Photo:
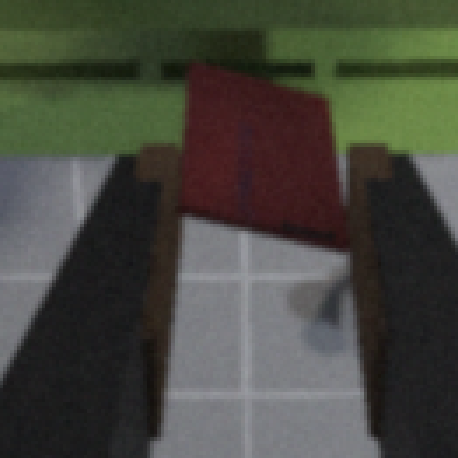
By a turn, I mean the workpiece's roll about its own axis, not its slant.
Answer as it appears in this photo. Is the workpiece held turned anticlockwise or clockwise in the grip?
clockwise
